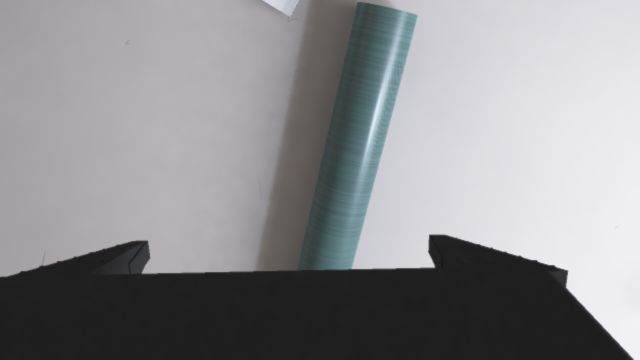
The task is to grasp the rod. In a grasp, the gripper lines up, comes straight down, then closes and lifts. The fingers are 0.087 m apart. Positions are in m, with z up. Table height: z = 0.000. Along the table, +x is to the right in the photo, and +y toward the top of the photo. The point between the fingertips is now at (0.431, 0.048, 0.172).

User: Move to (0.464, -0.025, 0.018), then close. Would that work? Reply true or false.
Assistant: true
